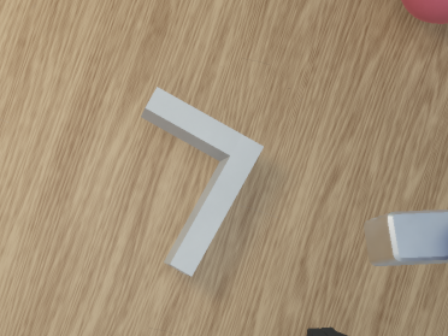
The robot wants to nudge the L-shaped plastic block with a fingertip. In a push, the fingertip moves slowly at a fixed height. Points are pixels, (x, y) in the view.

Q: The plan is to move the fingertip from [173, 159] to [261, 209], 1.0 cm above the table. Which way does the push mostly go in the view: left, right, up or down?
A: right

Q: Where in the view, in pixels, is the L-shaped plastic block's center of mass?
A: [203, 174]

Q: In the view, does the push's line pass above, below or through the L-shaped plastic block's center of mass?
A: Through it

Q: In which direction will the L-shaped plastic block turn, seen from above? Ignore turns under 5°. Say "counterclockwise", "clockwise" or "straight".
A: straight
